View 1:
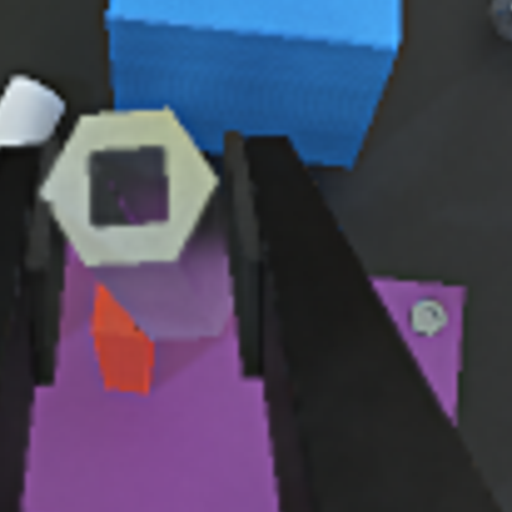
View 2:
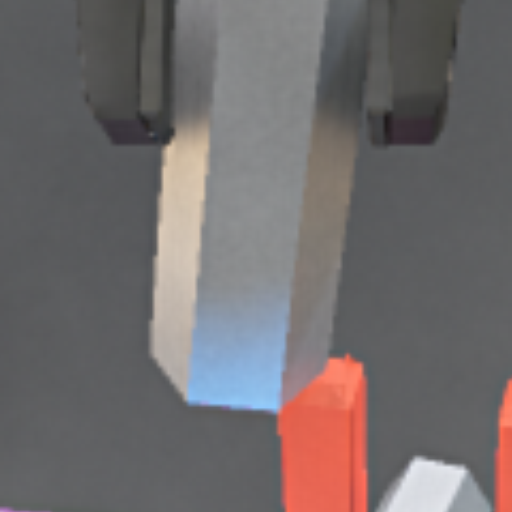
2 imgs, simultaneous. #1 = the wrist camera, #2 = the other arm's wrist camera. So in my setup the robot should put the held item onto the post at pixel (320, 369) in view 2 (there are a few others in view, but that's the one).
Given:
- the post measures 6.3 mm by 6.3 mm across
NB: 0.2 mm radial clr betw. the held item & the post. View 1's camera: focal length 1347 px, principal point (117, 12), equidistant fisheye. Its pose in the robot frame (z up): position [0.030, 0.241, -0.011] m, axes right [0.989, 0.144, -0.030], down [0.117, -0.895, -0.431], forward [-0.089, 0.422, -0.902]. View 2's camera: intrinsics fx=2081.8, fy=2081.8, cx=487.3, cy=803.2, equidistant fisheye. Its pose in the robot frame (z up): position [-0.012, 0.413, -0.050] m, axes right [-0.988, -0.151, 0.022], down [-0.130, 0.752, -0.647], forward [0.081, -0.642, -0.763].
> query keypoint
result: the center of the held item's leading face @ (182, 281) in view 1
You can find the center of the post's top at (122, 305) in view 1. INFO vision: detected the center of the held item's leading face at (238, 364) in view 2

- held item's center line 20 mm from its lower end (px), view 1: (158, 240)
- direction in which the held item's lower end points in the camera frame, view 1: [0.16, 0.38, 0.91]
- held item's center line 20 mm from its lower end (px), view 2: (258, 161)
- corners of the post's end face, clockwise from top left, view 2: (298, 349), (356, 355), (344, 391), (284, 385)
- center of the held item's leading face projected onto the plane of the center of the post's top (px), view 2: (239, 384)
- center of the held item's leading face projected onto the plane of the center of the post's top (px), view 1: (182, 285)
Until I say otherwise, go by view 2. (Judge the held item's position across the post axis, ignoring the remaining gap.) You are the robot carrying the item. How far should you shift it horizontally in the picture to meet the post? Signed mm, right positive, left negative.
+7.0 mm
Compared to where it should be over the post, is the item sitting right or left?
left
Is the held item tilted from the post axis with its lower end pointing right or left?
left
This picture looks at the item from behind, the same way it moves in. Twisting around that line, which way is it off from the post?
Counterclockwise.
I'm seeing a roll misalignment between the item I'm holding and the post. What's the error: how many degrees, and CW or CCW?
9° CCW
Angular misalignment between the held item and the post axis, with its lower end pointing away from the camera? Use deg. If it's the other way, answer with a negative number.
-2
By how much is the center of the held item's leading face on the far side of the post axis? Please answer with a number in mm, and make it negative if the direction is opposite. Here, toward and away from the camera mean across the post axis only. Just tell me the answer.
-1.4
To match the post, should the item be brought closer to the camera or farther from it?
Farther
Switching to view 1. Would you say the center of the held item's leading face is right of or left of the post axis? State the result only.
right
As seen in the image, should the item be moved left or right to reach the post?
Left
